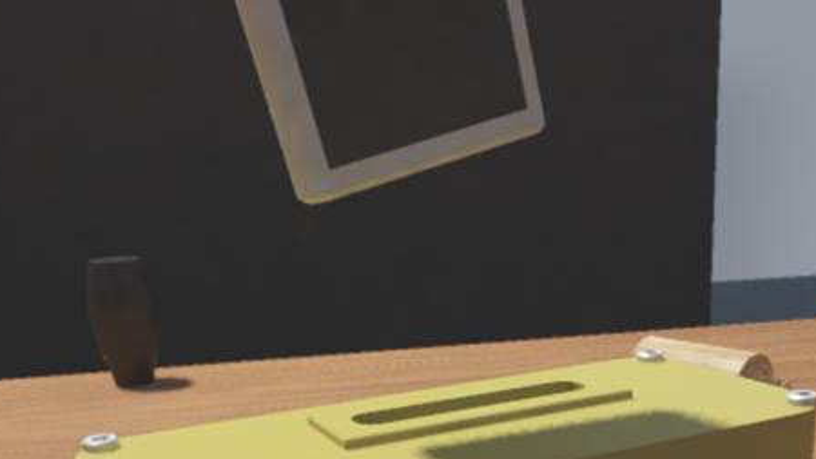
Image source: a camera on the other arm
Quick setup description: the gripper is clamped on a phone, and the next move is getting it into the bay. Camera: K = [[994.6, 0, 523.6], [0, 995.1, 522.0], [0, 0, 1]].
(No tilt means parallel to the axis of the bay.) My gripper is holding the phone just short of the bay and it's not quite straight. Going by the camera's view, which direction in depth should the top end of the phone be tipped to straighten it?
Away from the camera
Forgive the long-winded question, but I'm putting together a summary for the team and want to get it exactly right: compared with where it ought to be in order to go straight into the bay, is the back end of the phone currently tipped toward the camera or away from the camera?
Toward
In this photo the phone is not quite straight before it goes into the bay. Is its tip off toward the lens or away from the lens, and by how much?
Away from the lens, 7°
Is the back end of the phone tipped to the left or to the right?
left
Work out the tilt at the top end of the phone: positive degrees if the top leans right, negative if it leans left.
-11°
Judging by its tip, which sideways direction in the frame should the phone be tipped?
Left
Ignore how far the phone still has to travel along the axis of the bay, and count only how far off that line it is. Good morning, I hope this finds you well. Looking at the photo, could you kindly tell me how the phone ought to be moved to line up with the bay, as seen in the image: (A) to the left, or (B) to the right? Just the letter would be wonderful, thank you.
B
